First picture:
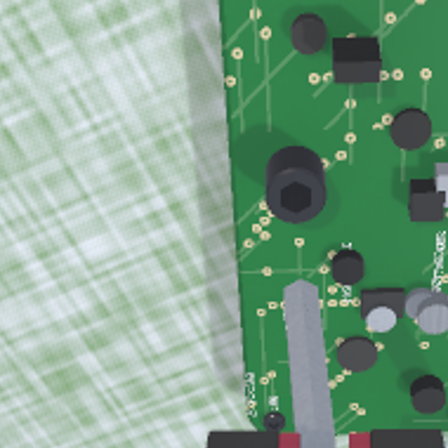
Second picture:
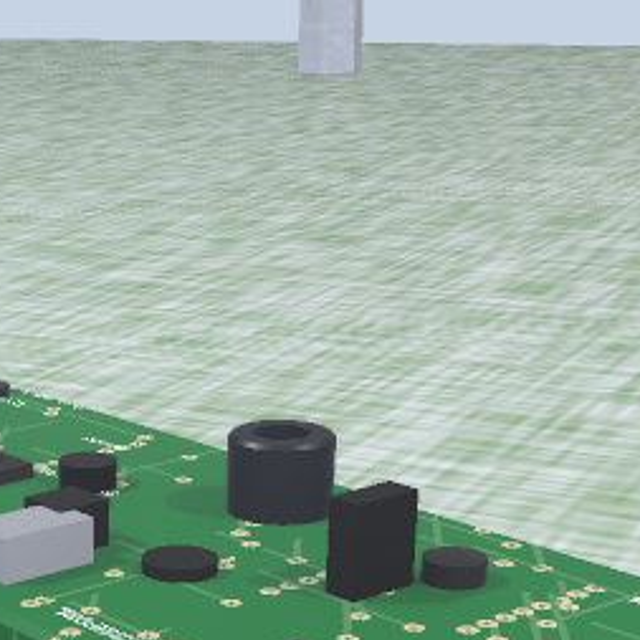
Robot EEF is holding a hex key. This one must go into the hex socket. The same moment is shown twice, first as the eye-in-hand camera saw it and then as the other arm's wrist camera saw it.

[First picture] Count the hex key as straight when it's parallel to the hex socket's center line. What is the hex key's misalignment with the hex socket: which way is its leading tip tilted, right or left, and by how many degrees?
Left, 2 degrees
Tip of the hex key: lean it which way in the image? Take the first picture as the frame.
Right
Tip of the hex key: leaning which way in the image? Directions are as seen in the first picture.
Left
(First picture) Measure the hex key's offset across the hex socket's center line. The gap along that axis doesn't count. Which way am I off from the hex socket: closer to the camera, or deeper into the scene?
Closer to the camera.
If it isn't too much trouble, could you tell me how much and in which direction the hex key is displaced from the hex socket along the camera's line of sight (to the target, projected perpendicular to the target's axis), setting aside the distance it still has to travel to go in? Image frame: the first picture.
4.3 mm toward the camera
